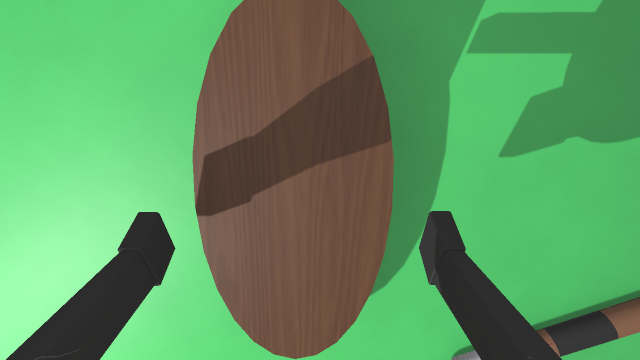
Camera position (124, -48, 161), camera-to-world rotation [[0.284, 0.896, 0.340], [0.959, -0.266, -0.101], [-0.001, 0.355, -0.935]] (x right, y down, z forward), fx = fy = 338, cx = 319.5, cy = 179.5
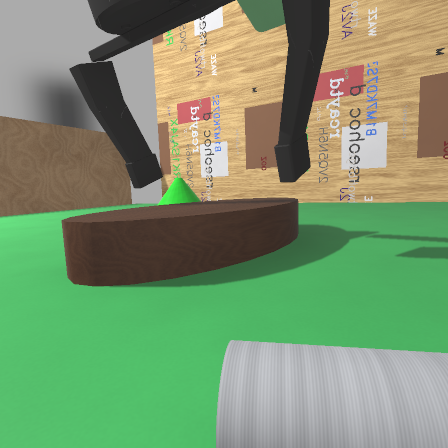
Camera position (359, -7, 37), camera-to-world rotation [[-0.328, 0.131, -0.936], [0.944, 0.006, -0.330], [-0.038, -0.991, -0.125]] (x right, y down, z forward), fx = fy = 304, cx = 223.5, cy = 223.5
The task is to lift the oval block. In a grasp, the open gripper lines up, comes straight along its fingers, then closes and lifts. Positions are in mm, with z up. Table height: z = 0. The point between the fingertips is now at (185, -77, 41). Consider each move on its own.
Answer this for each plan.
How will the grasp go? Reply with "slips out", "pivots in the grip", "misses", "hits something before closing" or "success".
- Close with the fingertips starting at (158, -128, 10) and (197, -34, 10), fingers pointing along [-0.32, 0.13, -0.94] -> success
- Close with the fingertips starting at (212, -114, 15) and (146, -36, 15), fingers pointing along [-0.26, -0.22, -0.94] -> hits something before closing
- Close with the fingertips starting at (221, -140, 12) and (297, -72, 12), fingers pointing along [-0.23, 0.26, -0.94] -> slips out
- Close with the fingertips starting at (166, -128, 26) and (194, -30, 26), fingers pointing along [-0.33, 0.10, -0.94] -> success
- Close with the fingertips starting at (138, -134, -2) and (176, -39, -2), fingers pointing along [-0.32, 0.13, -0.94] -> hits something before closing
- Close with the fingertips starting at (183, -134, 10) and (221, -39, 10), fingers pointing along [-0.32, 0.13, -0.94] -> success
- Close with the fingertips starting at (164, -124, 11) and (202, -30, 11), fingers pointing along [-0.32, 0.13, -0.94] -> success
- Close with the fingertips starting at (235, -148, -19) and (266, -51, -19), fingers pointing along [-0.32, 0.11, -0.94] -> hits something before closing
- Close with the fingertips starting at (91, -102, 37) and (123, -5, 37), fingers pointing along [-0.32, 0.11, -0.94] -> misses
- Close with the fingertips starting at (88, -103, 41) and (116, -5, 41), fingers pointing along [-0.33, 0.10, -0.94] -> misses
